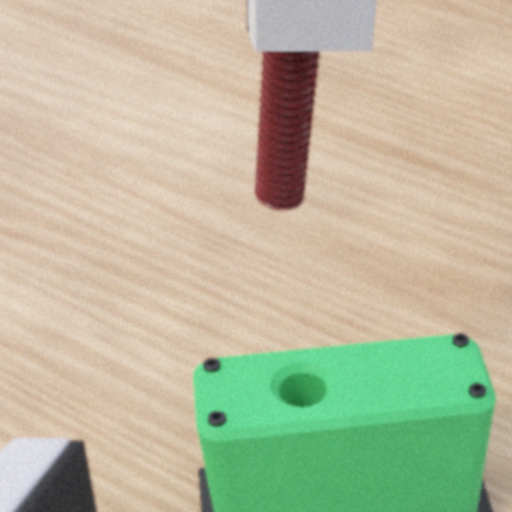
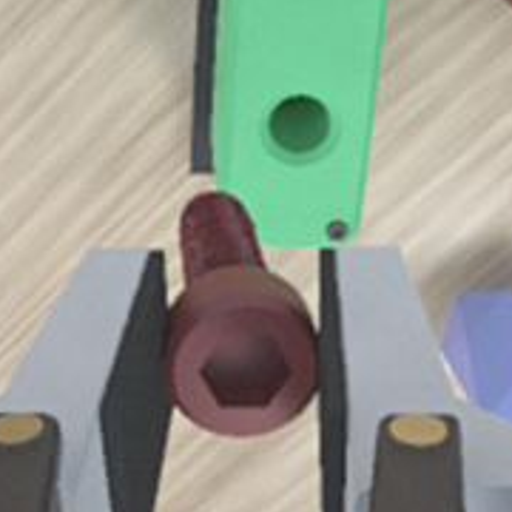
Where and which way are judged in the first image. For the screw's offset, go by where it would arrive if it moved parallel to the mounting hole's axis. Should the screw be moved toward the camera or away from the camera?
toward the camera
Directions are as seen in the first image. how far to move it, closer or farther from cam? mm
closer, 18.3 mm
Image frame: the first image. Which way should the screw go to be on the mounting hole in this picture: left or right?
right
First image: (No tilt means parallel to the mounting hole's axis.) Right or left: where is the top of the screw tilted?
right
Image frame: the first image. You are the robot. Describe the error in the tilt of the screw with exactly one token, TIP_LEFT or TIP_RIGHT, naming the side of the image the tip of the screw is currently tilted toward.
TIP_LEFT
